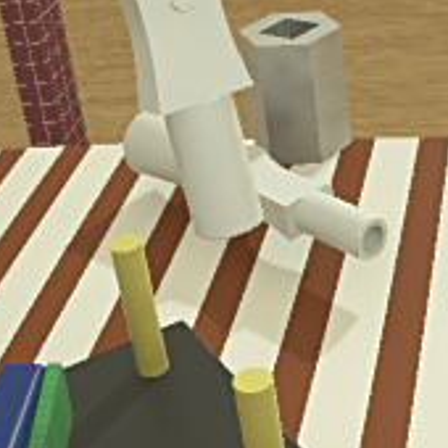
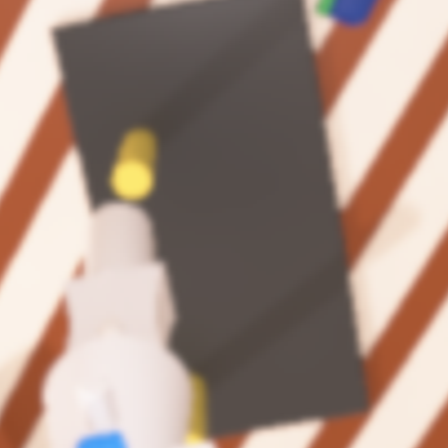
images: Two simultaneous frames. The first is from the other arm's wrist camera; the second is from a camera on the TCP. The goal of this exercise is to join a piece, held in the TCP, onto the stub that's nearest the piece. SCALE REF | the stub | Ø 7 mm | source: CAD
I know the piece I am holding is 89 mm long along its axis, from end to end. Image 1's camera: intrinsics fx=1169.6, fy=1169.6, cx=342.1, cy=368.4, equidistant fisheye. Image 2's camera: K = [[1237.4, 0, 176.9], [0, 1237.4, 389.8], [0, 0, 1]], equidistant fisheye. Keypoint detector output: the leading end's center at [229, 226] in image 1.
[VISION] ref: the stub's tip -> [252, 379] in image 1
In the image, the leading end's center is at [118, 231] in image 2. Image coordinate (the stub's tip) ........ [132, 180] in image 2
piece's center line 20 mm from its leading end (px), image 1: [198, 106]
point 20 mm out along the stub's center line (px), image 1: [236, 281]
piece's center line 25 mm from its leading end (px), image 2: [118, 311]
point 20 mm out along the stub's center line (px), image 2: [126, 206]
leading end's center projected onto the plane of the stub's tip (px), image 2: [128, 191]
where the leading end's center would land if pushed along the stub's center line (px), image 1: [253, 371]

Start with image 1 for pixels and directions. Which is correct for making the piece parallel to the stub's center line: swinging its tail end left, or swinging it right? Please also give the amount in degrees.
right, 6 deg

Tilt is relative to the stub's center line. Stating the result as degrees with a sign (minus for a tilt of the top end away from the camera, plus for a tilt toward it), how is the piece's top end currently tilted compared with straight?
-12°

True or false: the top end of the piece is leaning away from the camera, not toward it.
True

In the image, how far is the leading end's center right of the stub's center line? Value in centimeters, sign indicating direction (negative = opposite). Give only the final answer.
0.0

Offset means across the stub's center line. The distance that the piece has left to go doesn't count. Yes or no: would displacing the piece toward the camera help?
Yes

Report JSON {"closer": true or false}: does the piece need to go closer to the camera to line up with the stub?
{"closer": true}

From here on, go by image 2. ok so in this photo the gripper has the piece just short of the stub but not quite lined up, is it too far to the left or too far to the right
too far to the left

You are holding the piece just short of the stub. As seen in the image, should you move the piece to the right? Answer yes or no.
Yes
